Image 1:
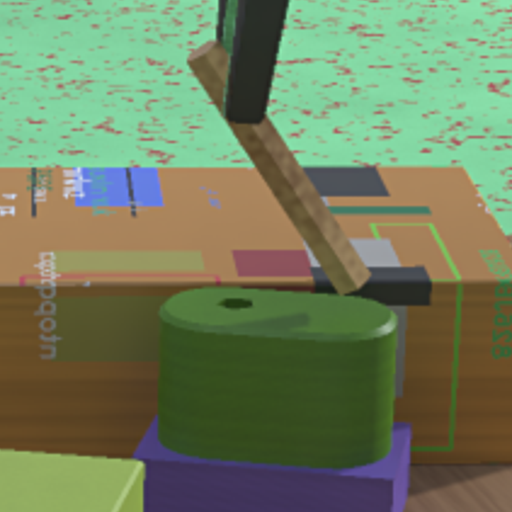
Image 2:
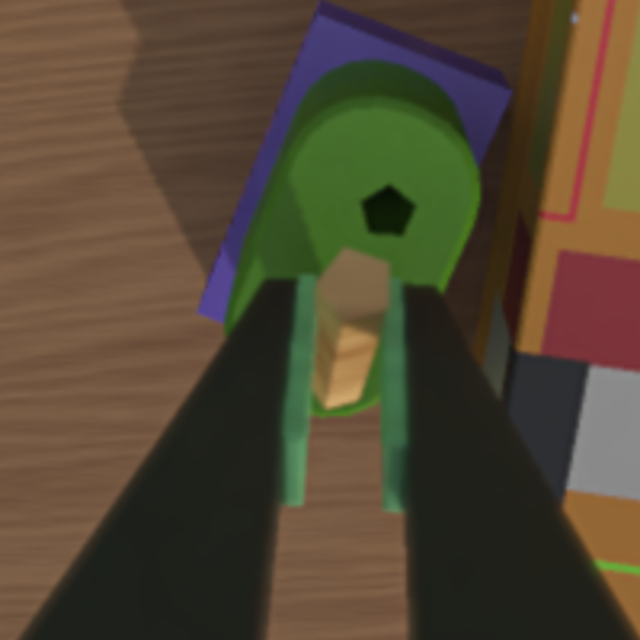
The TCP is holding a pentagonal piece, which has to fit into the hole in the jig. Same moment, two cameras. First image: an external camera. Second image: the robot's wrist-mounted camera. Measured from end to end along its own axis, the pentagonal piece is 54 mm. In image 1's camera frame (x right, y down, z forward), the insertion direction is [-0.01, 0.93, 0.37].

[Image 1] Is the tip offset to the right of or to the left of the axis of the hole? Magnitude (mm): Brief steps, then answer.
Tip at (354, 283), hole at (235, 303)
Gap along the axis ≈ 5.1 mm
Pushed straight in, it lands at (353, 309)
Its miss has a component of 118.0 px to the right
Scale that way ≈ 5.22 px/mm
Offset = 118.0 / 5.22 = 22.6 mm
Final answer: right, 22.6 mm
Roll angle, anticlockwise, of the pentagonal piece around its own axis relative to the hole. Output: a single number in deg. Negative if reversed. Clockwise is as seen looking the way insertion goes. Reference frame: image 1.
20
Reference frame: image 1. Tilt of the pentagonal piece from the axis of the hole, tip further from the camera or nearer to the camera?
further
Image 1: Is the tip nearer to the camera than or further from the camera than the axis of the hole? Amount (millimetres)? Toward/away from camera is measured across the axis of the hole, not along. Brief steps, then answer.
Image 1: tip at (354, 283), hole at (235, 303)
Image 2: tip at (335, 381), hole at (387, 212)
Let g be the gap along the axis, d the offset away from image 1's camera, and s the offset to the right in image 1
s ≈ 22.6 mm
In image 1 it looks 4.3 mm out along the axis: 0.95 g + 0.31 d - 0.01 s = 4.3
In image 2 it looks -8.3 mm across the axis (right is positive): 0.95 d - 0.31 s = -8.3
Solving: g = 5.2 mm, d = -1.4 mm
Final answer: nearer, 1.4 mm
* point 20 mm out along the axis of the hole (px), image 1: (237, 203)
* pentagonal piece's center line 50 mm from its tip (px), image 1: (214, 69)
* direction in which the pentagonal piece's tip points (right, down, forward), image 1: [0.54, 0.76, 0.36]
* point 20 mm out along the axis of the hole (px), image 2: (391, 262)
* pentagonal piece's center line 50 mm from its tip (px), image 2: (354, 295)
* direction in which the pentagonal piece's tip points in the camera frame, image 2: [0.02, 0.36, 0.93]
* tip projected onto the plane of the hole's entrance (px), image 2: (335, 366)
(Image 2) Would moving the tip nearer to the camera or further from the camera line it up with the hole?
nearer
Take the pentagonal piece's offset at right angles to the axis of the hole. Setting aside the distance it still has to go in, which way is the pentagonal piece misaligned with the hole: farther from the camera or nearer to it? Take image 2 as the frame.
Farther
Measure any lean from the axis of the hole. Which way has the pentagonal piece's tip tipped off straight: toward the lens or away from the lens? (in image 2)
Away from the lens, by 33°.
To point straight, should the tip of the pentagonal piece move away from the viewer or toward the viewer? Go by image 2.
toward
